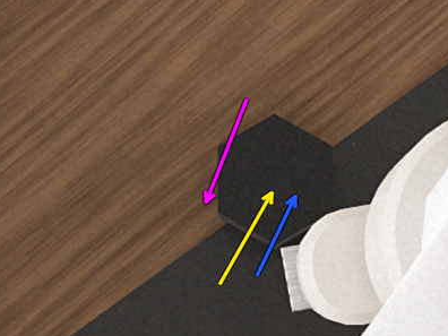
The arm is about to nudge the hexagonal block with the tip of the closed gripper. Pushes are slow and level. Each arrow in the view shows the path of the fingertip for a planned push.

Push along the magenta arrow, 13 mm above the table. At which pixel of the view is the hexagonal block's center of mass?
(274, 183)

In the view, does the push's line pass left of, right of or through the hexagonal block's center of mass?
Left of it

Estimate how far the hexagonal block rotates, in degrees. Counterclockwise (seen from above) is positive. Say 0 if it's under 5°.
51
